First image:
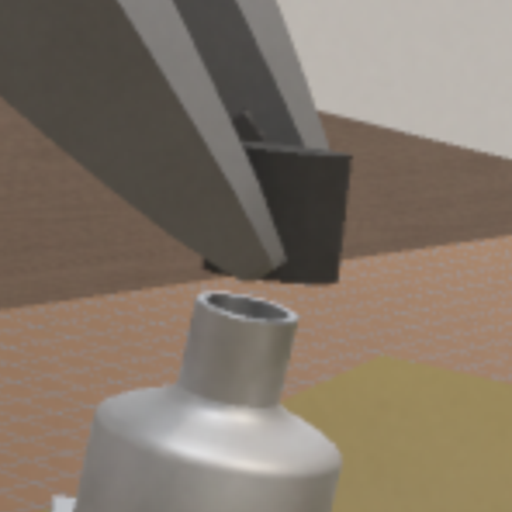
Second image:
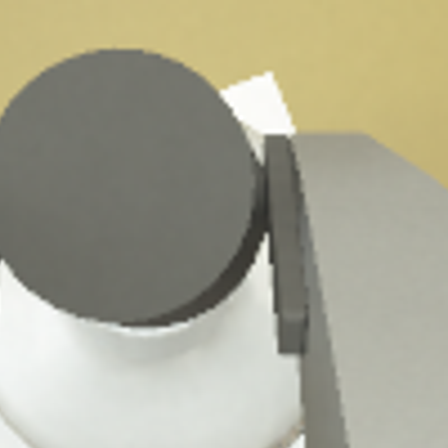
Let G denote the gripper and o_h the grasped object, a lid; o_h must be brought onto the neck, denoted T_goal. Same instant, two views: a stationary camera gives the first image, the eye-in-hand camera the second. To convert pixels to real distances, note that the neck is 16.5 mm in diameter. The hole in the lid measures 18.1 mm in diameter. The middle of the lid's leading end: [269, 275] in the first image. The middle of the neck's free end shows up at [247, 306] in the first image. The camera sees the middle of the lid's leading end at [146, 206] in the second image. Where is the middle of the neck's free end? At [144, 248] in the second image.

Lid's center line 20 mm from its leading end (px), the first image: [283, 149]
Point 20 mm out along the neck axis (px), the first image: [274, 184]
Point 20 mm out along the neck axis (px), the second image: [133, 200]
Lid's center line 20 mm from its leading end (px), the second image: [116, 184]
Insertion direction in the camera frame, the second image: [0.05, 0.23, 0.97]
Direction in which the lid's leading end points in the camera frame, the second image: [0.12, 0.10, 0.99]
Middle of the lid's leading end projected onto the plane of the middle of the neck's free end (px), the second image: [149, 220]
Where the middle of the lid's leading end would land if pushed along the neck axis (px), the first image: [261, 311]
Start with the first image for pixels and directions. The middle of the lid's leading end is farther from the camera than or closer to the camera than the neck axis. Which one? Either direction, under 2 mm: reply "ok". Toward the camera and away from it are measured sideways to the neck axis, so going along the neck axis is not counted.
ok
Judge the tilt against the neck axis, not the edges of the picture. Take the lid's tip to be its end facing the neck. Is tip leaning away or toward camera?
toward
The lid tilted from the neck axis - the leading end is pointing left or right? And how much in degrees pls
Right, 6°
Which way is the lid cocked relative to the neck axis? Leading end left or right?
Right
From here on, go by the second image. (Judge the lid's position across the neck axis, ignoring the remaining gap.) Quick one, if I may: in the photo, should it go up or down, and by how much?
Down, 2.6 mm
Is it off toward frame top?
Yes
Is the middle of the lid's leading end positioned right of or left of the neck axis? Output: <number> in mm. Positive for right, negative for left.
+0.5
